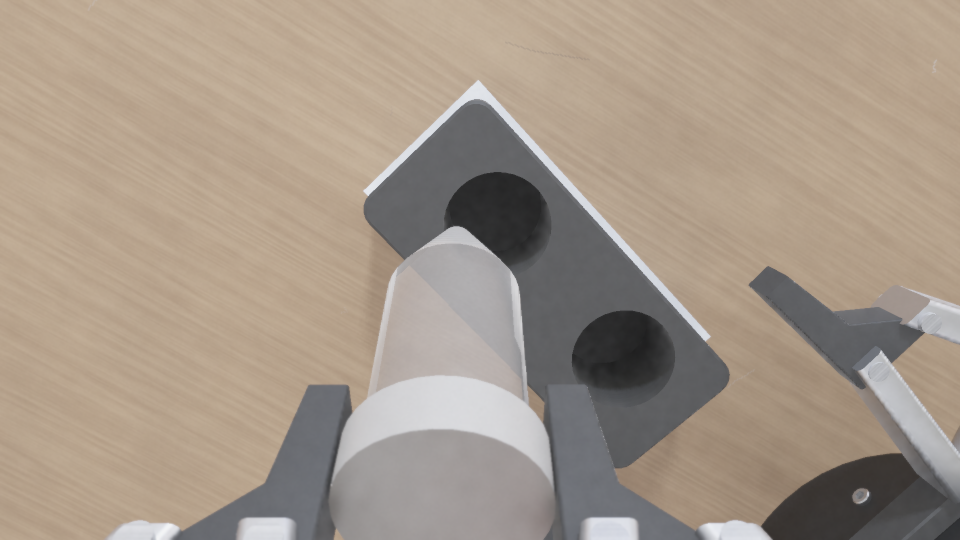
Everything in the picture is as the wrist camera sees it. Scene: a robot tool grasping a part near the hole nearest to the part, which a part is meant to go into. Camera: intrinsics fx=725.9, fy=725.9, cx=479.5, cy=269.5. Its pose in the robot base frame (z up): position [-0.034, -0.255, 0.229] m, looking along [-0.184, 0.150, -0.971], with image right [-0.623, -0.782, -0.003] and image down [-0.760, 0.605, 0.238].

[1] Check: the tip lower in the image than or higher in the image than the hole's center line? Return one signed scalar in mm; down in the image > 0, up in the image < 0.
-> -0.6
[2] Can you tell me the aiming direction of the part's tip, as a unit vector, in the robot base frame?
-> [0.26, -0.20, -0.94]
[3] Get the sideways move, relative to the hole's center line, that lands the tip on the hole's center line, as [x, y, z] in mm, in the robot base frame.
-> [-6.1, -6.8, 0.0]
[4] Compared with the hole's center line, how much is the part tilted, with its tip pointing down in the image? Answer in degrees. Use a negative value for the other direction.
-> -19
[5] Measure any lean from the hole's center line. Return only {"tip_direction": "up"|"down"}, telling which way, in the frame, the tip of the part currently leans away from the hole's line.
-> {"tip_direction": "up"}
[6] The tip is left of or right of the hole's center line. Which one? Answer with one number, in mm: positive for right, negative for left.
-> -9.1
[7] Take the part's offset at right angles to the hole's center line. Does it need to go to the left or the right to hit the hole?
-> right
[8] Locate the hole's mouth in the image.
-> (497,226)
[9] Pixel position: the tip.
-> (456,239)
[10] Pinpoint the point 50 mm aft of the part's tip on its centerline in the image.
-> (448,403)
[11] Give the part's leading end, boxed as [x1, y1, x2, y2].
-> [442, 226, 471, 251]
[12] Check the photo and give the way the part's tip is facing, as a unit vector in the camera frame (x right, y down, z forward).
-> [0.00, -0.55, 0.84]
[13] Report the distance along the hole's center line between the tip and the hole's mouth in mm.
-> Hard to tell when looking along the axis: roughly 5 to 24 mm. A look from the side would settle it.
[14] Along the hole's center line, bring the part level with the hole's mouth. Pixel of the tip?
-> (459,223)
